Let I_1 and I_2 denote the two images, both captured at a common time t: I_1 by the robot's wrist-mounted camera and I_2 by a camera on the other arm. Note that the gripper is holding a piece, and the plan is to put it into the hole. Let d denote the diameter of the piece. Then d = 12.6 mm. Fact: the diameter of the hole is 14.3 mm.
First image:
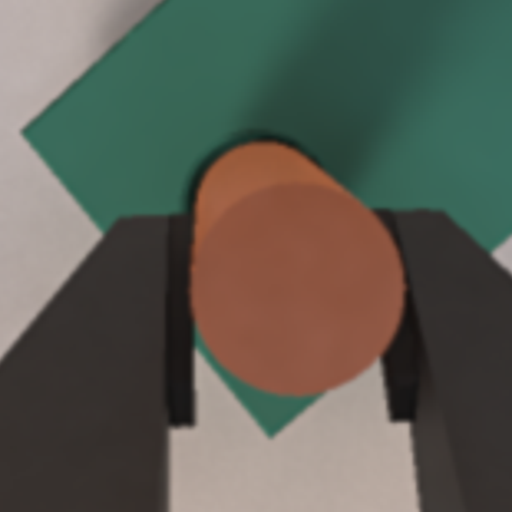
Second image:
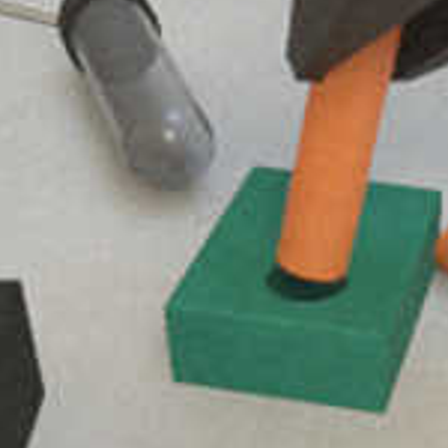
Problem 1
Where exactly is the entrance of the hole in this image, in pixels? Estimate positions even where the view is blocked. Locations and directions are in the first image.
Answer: (256, 207)

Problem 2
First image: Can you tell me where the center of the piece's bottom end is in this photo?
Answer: (263, 209)

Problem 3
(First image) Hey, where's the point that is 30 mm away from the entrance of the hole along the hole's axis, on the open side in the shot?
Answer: (174, 231)

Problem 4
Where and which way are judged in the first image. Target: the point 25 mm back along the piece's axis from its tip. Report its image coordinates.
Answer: (274, 236)

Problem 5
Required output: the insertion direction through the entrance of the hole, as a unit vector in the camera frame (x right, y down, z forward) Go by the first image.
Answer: [0.24, 0.02, 0.97]

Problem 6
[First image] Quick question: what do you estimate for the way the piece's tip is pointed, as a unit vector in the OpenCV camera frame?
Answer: [-0.01, 0.00, 1.00]

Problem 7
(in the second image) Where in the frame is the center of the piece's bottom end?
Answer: (311, 263)

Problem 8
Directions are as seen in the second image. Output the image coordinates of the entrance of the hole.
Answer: (306, 278)

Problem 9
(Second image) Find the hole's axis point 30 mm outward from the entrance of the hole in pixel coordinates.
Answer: (301, 121)

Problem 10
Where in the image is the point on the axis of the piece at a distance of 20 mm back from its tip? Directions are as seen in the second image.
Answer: (334, 157)

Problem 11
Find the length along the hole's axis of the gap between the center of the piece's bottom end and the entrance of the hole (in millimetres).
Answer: 3

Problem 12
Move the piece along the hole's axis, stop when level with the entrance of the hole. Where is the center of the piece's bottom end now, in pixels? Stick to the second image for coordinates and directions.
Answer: (312, 275)

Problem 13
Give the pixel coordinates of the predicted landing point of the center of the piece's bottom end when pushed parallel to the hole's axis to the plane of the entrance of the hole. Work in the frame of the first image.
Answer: (268, 207)

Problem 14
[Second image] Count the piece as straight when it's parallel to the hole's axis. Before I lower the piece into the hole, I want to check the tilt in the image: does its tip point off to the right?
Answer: No

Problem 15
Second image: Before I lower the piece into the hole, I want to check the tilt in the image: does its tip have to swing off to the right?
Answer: Yes

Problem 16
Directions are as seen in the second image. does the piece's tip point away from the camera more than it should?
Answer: no

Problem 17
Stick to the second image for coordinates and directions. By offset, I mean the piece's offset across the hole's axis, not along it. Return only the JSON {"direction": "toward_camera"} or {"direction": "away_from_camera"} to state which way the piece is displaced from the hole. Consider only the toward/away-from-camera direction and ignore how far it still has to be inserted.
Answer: {"direction": "away_from_camera"}

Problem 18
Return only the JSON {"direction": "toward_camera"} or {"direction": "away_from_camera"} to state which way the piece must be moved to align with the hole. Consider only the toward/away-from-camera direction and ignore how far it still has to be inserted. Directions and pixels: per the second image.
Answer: {"direction": "toward_camera"}

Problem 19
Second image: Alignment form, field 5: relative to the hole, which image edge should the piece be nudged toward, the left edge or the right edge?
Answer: Left edge

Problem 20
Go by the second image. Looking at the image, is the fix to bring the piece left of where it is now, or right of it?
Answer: The fix is to bring it left.
